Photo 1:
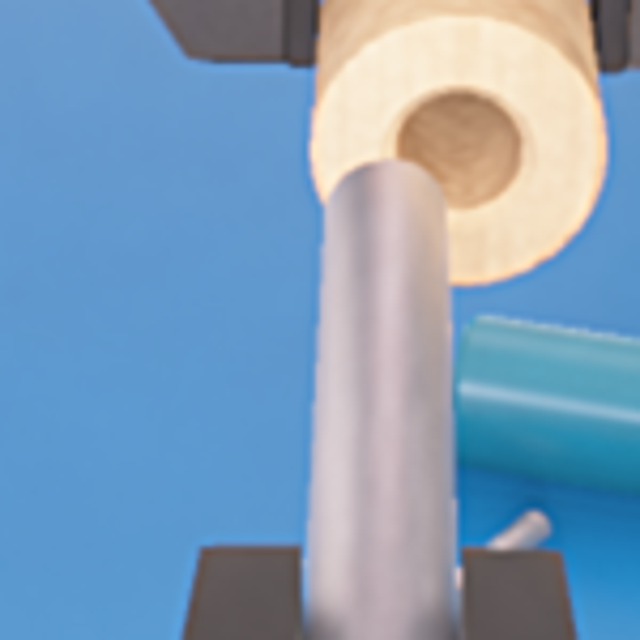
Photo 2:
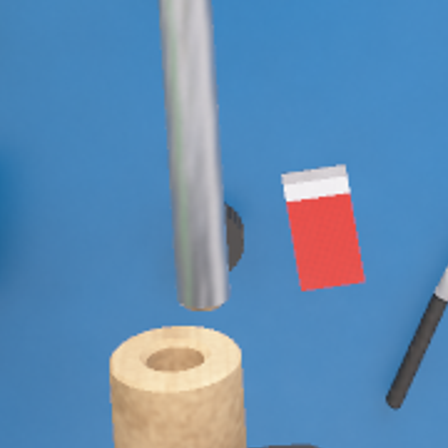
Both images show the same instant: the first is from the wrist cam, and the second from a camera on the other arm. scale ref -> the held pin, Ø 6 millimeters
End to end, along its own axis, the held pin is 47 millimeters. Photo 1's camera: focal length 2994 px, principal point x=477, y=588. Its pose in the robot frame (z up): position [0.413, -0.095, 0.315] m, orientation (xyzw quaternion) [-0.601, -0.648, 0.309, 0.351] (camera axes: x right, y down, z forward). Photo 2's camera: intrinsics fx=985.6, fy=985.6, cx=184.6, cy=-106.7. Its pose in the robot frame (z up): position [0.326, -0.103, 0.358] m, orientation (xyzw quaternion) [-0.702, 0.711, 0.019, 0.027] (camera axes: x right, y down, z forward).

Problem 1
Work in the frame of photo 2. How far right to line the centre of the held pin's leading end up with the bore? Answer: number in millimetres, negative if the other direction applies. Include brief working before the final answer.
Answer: Leading end at x=203, y=302, bore at x=174, y=354
Gap along the axis ≈ 5.5 mm
Pushed straight in, it lands at x=206, y=351
Its miss has a component of 32.2 px right
Scale that way ≈ 8.91 px/mm
Offset = 32.2 / 8.91 = 3.6 mm
So: -3.6
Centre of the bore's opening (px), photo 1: x=459, y=158
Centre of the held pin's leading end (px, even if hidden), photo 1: x=386, y=208
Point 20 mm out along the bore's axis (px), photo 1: x=465, y=348
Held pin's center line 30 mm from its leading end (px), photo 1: x=381, y=535
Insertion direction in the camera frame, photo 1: [-0.02, -0.55, 0.84]
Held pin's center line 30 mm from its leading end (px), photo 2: x=187, y=36
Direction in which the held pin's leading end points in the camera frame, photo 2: [0.06, 1.00, 0.01]
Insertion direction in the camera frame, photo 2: [0.06, 1.00, 0.01]
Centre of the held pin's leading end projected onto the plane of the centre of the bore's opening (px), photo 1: x=387, y=160

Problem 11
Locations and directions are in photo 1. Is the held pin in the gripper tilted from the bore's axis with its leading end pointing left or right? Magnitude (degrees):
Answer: 0°

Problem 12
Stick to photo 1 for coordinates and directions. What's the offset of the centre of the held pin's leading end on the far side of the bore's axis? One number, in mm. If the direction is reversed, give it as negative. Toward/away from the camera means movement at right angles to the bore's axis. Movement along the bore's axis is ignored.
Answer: 0.1
